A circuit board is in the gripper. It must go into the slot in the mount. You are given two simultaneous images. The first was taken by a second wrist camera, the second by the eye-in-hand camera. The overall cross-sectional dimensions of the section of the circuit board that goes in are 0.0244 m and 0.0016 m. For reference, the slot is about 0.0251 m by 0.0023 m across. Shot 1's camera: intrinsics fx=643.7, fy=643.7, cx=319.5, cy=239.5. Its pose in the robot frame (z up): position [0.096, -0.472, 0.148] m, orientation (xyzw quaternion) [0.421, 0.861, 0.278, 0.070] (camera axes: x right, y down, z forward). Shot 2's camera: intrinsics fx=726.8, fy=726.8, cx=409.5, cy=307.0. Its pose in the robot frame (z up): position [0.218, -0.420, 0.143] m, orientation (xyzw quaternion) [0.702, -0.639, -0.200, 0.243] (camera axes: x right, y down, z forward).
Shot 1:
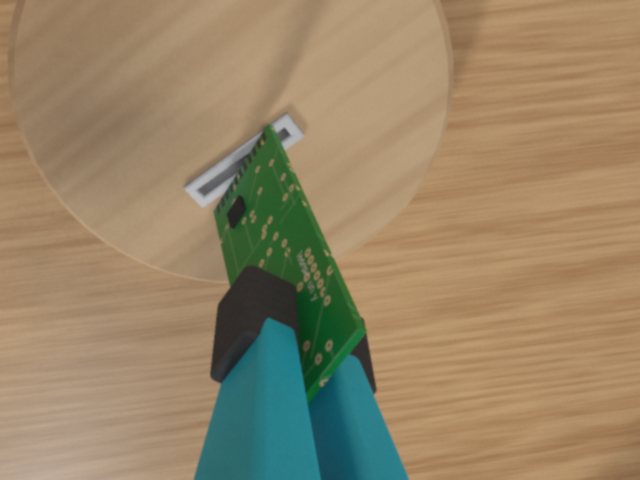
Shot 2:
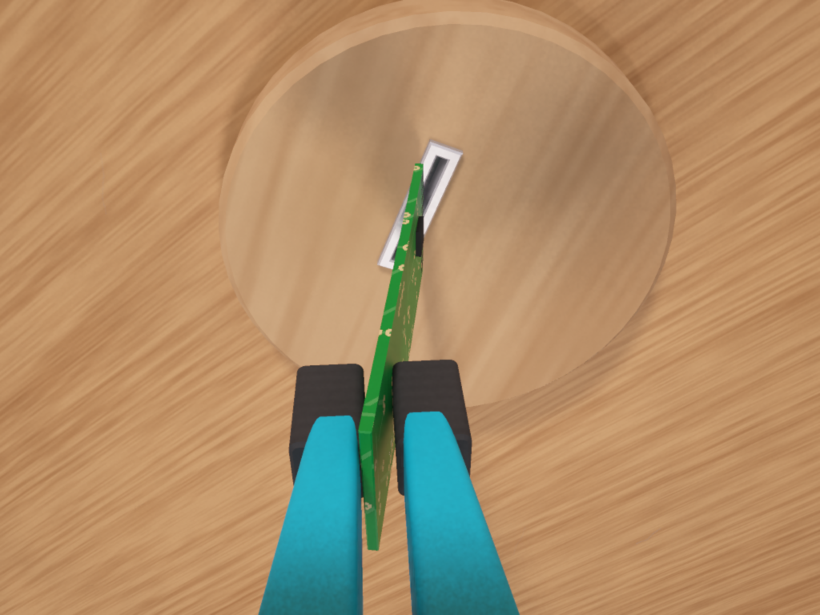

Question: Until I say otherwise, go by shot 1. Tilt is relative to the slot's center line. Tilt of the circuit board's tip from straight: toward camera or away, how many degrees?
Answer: Toward, 2°

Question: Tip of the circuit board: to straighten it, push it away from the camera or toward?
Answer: Away

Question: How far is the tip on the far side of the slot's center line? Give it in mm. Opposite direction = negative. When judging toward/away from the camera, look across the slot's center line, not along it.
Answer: 0

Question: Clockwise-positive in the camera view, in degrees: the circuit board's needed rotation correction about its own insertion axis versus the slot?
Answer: 21°

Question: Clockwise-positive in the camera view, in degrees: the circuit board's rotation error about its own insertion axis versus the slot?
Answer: -21°

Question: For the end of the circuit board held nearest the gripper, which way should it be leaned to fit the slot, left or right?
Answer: left

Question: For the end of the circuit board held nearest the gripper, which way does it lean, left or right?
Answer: right

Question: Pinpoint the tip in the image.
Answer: x=242, y=169

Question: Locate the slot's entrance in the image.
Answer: x=243, y=163

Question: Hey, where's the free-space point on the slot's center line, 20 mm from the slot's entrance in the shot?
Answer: x=245, y=207

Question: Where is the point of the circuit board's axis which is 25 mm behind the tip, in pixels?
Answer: x=262, y=231

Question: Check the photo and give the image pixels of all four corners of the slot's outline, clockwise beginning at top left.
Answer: x=197, y=190, x=285, y=127, x=291, y=135, x=204, y=197

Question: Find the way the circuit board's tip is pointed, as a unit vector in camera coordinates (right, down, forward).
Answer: [-0.25, -0.56, 0.79]

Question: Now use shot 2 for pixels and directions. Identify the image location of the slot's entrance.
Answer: x=418, y=212

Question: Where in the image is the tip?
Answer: x=419, y=218

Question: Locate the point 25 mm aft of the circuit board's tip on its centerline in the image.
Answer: x=405, y=296

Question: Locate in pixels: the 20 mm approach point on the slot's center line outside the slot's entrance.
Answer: x=422, y=268

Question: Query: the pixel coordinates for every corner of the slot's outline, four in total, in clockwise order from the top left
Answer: x=436, y=156, x=447, y=160, x=401, y=263, x=391, y=260

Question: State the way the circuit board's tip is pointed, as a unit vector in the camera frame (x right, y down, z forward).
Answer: [0.11, -0.63, 0.77]

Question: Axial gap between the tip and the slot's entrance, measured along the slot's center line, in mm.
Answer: 3 mm

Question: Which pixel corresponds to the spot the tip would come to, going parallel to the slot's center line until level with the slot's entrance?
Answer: x=418, y=211

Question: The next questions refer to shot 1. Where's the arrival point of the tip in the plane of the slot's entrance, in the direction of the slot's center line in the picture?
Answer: x=242, y=164
